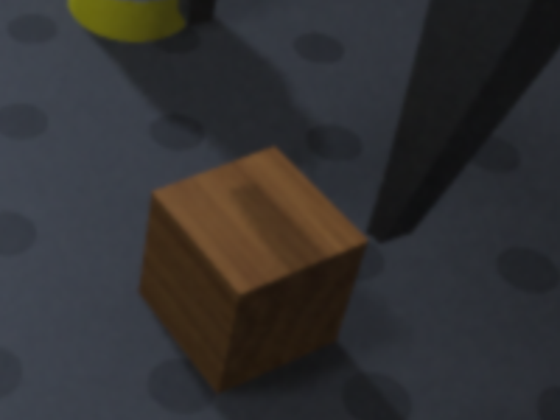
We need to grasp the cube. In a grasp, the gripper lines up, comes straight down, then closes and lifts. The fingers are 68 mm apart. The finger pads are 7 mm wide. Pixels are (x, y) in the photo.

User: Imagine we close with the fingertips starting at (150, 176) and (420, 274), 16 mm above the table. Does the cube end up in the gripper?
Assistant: No
